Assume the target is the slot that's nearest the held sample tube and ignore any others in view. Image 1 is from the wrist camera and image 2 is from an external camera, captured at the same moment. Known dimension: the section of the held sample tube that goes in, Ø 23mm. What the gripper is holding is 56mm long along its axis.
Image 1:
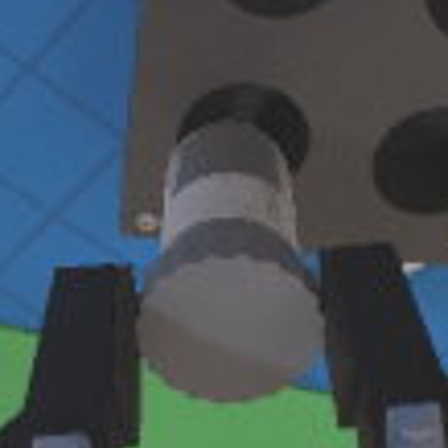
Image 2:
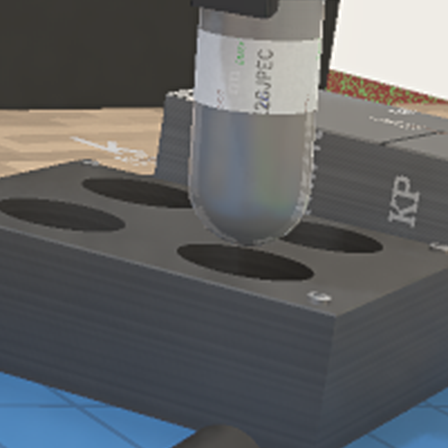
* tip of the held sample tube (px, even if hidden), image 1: (227, 154)
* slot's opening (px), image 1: (244, 142)
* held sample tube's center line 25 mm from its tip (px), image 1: (228, 223)
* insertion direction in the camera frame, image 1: [-0.10, -0.64, 0.76]
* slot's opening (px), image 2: (245, 262)
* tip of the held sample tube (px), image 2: (245, 243)
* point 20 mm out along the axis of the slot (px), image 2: (260, 161)
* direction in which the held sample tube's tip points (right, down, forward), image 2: [-0.04, 0.99, 0.13]
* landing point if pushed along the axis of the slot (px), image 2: (241, 265)
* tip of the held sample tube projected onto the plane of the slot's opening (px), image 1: (226, 142)
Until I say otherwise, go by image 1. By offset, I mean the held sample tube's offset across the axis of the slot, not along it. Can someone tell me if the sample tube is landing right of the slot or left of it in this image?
It's landing left of it.
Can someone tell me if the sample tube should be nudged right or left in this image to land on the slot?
It should be nudged right.
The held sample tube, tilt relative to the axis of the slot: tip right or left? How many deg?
2° right
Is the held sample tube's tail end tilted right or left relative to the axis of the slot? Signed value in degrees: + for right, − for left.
-2
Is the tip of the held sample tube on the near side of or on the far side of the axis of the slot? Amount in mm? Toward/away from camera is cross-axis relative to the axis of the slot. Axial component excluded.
0 mm
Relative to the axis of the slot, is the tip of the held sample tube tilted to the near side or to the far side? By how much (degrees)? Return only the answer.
4° to the far side
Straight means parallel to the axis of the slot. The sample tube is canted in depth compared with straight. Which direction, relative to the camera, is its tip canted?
Away from the camera
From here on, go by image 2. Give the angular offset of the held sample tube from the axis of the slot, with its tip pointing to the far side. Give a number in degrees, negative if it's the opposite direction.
1
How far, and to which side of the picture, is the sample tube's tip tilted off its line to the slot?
5° to the right
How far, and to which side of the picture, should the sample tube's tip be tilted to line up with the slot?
5° to the left
